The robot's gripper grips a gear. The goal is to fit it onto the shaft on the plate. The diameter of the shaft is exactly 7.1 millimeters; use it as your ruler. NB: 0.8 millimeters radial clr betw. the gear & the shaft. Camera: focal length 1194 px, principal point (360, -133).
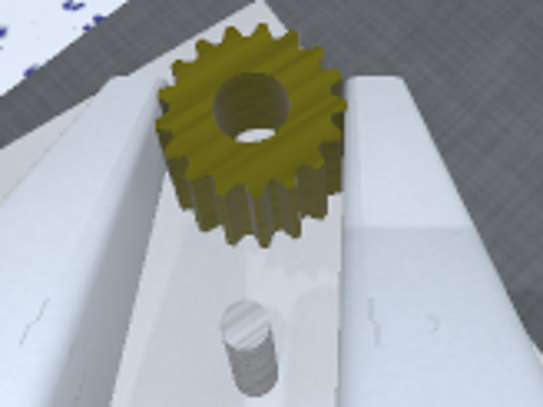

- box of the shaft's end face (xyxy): [220, 299, 270, 349]
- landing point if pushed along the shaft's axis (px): (276, 275)
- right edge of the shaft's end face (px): (269, 318)
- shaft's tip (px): (245, 324)
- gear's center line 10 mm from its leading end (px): (253, 124)
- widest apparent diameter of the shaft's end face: 51 px
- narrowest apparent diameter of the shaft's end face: 48 px
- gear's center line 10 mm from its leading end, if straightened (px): (253, 123)
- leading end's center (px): (259, 161)
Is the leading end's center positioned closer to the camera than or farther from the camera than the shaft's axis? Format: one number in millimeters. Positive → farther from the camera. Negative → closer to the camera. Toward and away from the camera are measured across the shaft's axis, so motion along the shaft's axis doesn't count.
+5.9
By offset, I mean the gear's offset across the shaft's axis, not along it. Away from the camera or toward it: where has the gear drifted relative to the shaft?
Away from it
